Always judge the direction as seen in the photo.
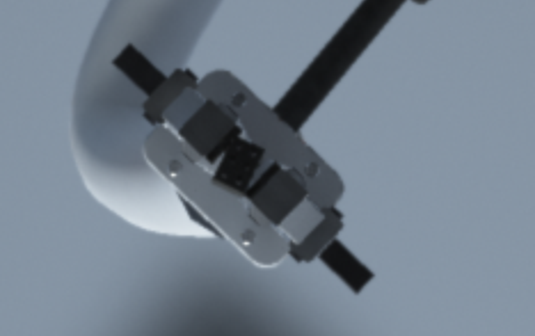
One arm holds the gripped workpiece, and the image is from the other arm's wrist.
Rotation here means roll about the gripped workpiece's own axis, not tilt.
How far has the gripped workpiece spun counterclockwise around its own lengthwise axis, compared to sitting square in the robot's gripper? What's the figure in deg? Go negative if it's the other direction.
17.2
